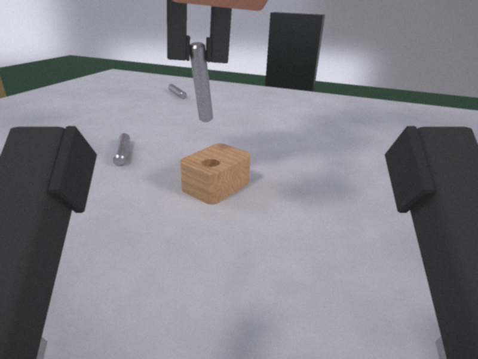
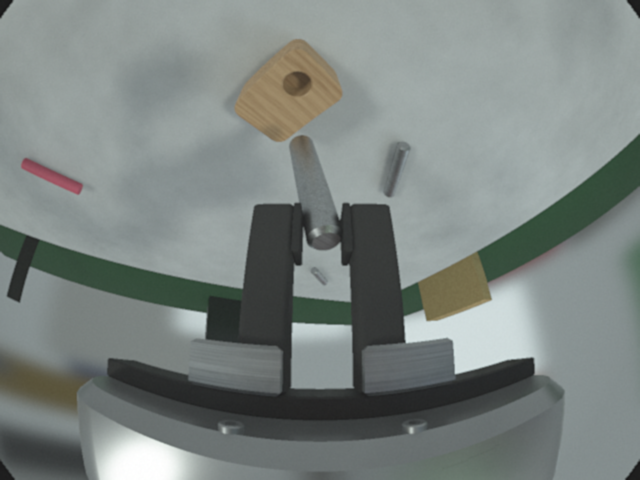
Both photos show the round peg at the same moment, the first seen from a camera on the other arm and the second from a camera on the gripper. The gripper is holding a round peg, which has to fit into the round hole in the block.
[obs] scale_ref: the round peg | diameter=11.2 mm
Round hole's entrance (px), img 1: (210, 162)
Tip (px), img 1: (206, 119)
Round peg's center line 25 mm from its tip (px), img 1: (202, 89)
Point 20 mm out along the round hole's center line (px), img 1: (210, 137)
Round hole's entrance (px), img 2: (297, 84)
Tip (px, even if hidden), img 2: (300, 144)
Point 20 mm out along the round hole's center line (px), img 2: (296, 101)
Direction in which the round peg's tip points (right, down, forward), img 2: [-0.18, -0.77, 0.61]
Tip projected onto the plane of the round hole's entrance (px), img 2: (300, 114)
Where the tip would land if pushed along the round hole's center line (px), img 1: (206, 152)
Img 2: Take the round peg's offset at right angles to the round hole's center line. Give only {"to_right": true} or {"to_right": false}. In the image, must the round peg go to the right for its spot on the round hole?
{"to_right": false}
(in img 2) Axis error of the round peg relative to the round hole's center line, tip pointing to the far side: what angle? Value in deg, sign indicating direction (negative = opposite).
+8
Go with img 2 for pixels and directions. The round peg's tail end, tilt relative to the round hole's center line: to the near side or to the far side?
Near side
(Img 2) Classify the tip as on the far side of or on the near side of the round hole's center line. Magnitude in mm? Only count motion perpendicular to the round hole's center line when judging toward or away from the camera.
18.1 mm to the far side
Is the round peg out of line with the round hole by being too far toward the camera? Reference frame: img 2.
No
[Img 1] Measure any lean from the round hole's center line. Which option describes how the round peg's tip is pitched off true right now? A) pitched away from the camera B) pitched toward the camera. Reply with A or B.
A
